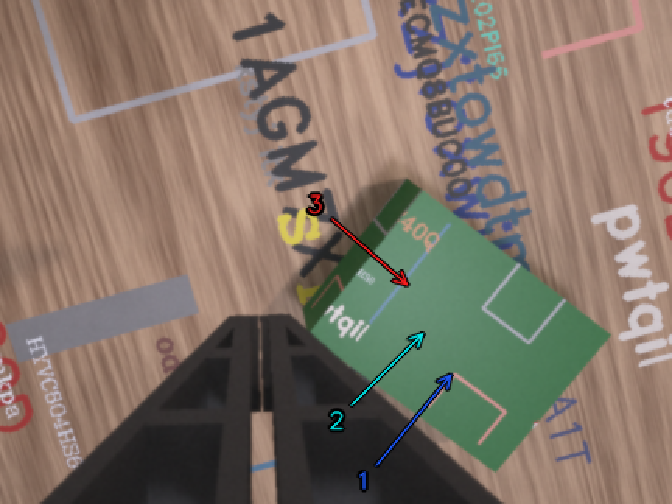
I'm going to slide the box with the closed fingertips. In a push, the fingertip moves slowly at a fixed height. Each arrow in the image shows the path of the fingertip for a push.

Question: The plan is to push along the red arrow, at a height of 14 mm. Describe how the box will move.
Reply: It slides along with almost no turn.
